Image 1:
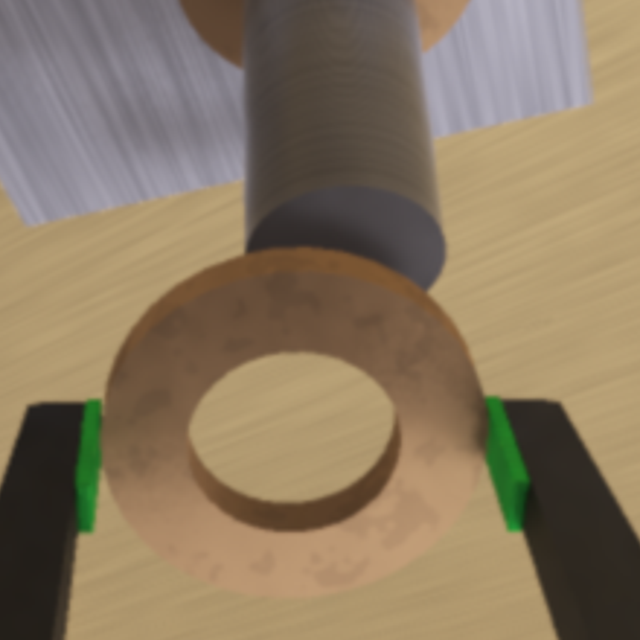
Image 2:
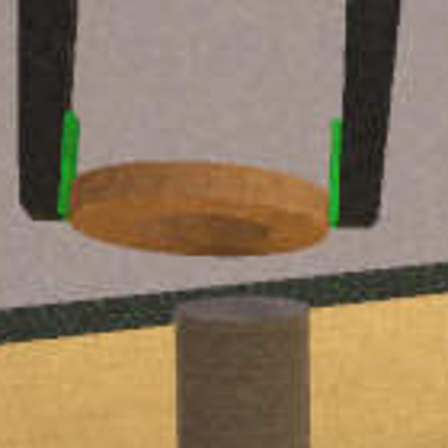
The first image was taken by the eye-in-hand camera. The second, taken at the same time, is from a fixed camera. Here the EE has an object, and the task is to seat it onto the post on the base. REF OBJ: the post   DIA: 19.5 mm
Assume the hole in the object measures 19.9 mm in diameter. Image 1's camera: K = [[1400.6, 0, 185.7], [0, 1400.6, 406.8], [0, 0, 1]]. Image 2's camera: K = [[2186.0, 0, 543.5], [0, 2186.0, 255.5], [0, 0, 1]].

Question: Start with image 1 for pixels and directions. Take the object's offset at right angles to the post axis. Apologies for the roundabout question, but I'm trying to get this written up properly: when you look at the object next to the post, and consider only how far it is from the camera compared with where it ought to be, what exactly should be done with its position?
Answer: Move it closer to the camera
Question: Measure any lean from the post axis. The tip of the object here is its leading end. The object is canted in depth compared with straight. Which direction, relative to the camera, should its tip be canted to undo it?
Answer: Toward the camera
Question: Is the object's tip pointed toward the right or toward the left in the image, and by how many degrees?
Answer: Toward the left, 3°
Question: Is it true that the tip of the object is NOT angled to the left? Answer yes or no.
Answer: no
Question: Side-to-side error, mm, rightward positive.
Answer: -6 mm
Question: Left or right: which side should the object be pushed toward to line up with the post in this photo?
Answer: right
